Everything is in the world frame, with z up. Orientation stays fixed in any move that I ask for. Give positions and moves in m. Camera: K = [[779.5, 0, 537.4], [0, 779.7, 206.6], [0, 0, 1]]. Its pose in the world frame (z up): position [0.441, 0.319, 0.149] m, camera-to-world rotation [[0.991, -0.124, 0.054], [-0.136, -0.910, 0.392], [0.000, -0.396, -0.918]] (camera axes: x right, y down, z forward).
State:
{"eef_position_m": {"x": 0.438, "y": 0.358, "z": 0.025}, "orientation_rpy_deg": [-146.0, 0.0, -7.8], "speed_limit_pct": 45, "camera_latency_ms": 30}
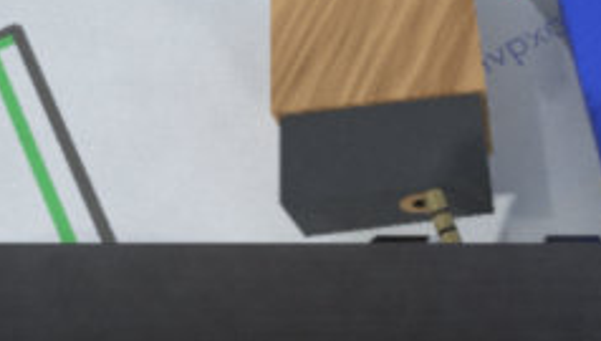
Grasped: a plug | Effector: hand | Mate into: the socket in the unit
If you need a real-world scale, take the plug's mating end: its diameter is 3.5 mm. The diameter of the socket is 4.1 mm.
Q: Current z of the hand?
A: 0.025
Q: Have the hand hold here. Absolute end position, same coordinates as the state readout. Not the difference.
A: {"x": 0.438, "y": 0.358, "z": 0.025}
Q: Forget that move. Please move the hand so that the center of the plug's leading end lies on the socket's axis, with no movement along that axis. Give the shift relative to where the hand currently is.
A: {"x": -0.003, "y": 0.000, "z": -0.008}
